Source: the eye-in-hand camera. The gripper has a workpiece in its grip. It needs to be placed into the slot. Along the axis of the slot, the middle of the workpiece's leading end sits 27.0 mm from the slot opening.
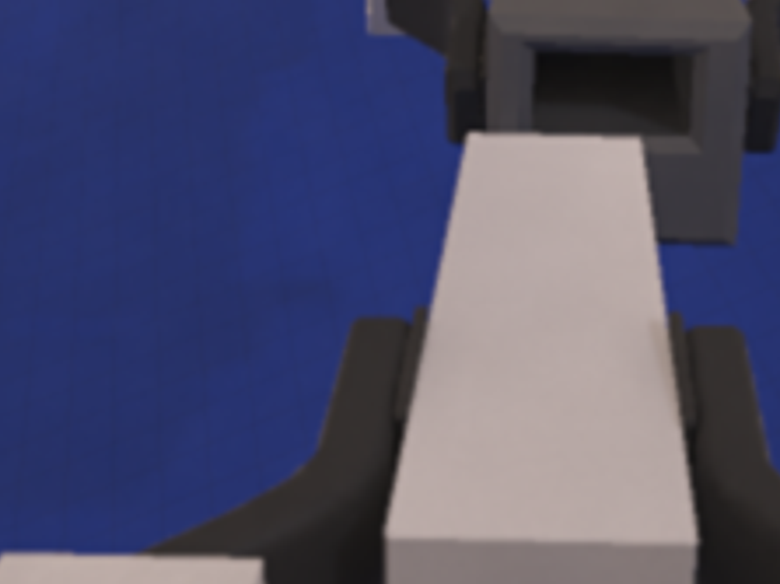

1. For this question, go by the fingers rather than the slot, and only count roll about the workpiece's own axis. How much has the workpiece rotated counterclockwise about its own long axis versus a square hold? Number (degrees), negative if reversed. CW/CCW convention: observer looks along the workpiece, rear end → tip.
0.0

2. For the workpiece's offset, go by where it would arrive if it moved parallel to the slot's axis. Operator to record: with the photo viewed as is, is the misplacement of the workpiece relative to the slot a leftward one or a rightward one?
Leftward

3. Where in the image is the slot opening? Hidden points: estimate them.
[612, 98]

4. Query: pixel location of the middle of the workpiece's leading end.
[553, 174]

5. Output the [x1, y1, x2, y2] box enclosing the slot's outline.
[530, 54, 695, 141]

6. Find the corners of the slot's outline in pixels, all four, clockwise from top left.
[533, 54], [695, 59], [690, 141], [530, 137]

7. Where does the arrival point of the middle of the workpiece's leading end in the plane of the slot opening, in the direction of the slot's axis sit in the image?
[555, 99]

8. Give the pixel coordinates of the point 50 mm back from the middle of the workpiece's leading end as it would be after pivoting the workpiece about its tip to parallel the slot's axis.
[545, 411]

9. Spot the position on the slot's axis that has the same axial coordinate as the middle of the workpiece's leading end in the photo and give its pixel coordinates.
[619, 173]
